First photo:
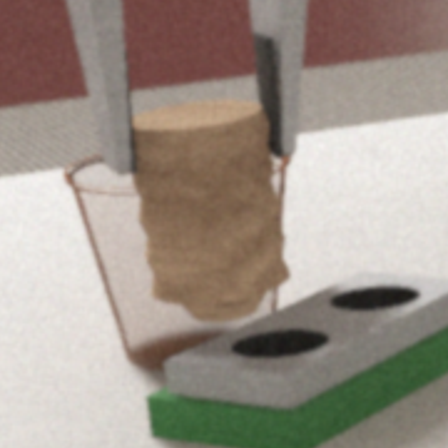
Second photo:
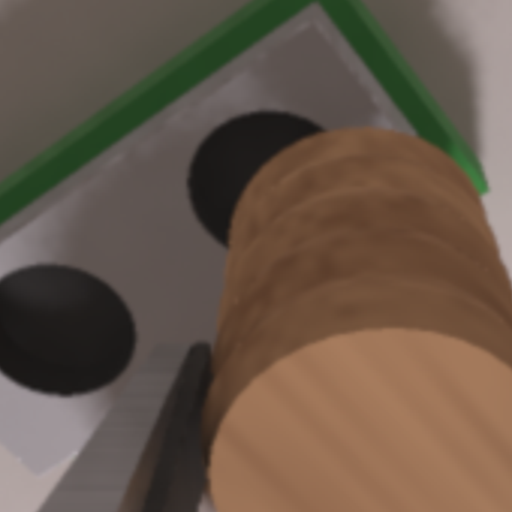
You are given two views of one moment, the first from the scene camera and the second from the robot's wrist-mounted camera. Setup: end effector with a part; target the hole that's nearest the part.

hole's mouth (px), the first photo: (280, 343)
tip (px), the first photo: (226, 312)
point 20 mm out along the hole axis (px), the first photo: (273, 280)
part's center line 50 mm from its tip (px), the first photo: (200, 150)
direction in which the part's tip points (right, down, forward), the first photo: [0.07, 0.94, 0.33]
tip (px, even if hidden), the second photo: (358, 220)
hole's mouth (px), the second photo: (271, 188)
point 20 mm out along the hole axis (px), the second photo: (262, 242)
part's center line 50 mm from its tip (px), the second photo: (377, 411)
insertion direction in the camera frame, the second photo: [-0.04, -0.40, 0.92]
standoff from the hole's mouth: 12.6 mm
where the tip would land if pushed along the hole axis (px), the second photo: (357, 188)
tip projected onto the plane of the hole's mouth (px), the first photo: (230, 352)
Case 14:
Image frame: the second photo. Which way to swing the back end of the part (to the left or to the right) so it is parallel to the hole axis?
left
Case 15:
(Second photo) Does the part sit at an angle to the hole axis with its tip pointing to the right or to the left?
left
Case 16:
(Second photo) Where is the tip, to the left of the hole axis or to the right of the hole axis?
right
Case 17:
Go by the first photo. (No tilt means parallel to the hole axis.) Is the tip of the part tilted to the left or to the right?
The tip is tilted to the right.
